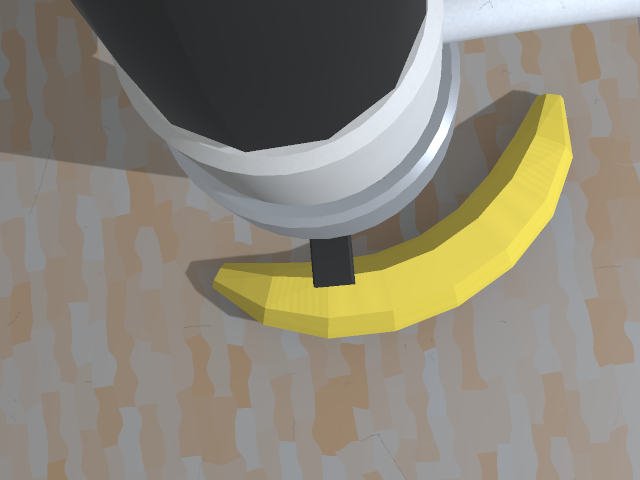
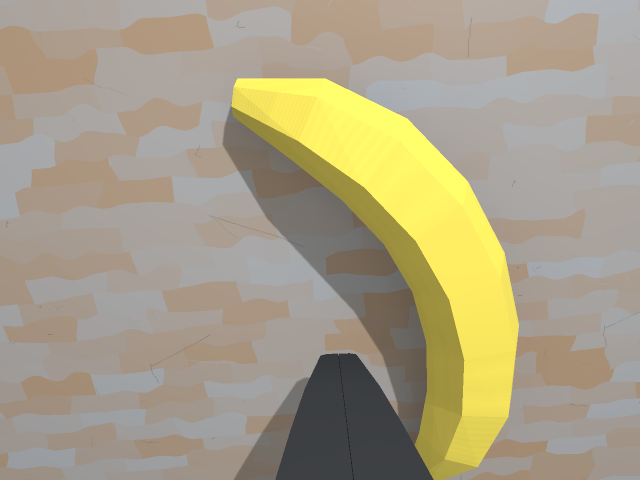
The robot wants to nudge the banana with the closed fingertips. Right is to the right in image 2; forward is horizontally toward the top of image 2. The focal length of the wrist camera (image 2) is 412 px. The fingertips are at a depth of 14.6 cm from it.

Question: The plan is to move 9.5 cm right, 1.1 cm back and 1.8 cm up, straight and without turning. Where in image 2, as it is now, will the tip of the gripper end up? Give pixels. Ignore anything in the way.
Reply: [632, 416]

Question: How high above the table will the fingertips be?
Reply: 3.3 cm

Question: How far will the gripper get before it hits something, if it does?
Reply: About 3.3 cm
